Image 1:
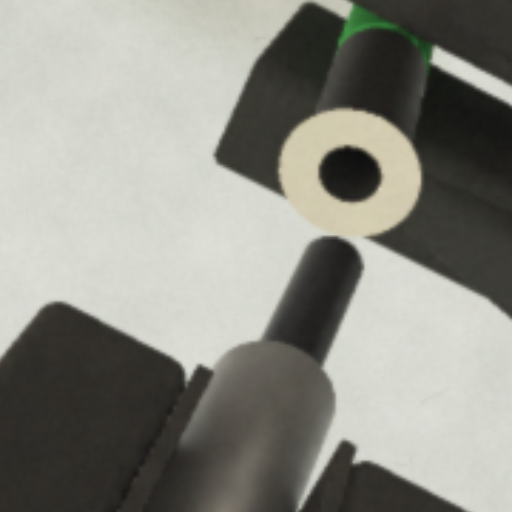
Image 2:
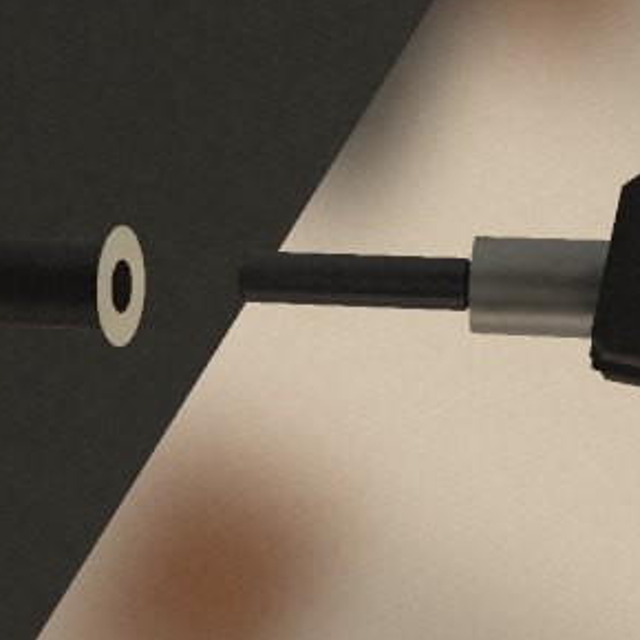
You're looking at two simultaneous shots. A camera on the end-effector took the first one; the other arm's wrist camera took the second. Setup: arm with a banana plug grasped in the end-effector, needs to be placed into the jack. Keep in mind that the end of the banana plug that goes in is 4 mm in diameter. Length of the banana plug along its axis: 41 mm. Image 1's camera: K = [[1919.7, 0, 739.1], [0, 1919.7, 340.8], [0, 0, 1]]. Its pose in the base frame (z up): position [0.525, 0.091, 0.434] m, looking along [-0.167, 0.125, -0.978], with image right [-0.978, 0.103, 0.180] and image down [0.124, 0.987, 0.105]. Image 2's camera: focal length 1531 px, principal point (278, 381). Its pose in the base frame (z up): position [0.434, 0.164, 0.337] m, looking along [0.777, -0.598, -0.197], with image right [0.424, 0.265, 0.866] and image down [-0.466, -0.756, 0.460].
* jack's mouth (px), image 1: (350, 174)
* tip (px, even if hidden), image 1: (334, 259)
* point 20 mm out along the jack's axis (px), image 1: (309, 313)
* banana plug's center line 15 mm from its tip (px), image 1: (283, 371)
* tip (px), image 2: (242, 276)
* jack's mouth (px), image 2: (121, 286)
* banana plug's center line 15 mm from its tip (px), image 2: (434, 283)
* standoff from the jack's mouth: 1.04 cm
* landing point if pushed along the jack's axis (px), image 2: (118, 271)
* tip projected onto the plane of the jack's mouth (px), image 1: (353, 191)
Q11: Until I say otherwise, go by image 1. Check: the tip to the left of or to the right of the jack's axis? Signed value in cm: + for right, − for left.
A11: 0.05
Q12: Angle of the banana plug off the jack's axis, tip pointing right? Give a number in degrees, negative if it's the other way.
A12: 4
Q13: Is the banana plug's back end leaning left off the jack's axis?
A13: yes
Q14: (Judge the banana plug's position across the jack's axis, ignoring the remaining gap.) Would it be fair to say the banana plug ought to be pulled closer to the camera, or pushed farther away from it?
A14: pulled
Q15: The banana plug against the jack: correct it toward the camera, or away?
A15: toward the camera
